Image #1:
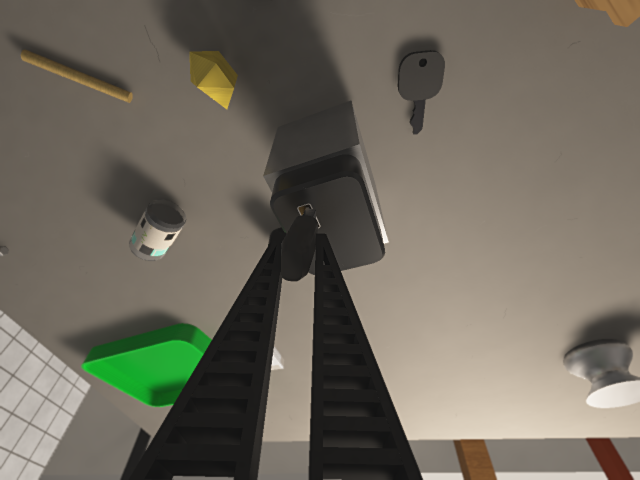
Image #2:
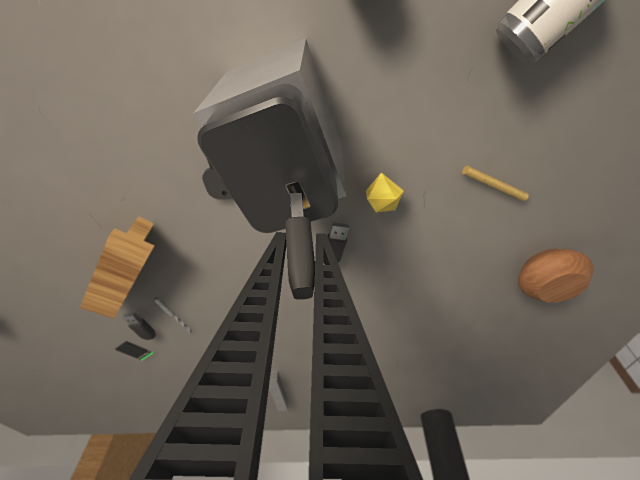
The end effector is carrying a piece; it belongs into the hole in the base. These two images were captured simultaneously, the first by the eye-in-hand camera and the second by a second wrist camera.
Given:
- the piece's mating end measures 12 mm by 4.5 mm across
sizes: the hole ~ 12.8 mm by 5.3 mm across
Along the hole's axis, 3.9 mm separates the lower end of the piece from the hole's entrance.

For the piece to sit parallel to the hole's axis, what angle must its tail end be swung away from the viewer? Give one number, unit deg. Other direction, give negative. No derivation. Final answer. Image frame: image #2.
-16
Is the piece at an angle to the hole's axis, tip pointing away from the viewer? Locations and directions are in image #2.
no
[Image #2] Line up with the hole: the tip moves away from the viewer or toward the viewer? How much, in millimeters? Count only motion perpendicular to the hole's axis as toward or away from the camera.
0.5 mm toward
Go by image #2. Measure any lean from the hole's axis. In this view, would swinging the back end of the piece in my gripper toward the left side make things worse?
No
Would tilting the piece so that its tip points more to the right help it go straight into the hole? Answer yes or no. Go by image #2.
yes
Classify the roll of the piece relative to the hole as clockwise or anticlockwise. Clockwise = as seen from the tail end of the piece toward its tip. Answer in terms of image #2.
clockwise
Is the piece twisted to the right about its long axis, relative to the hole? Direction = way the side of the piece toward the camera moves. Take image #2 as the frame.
yes
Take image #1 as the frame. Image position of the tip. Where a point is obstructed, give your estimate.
(310, 222)
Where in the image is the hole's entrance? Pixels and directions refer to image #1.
(309, 217)
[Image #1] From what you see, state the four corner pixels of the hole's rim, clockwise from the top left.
(297, 207), (309, 204), (319, 226), (308, 229)
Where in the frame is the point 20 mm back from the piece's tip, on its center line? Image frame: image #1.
(302, 241)
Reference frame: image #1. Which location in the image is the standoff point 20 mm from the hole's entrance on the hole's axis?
(306, 248)
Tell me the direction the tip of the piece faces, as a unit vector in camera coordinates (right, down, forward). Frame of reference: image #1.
[0.12, -0.40, 0.91]
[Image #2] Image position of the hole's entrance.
(298, 196)
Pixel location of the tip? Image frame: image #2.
(296, 202)
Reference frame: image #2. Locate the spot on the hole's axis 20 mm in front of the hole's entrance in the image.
(295, 227)
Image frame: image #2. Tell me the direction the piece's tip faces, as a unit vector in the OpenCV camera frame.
[-0.10, -0.85, 0.51]
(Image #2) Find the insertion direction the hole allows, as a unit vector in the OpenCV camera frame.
[0.01, -0.67, 0.74]
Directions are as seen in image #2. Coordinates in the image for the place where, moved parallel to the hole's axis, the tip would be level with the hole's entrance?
(296, 196)
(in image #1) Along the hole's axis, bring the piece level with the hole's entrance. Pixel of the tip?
(310, 216)
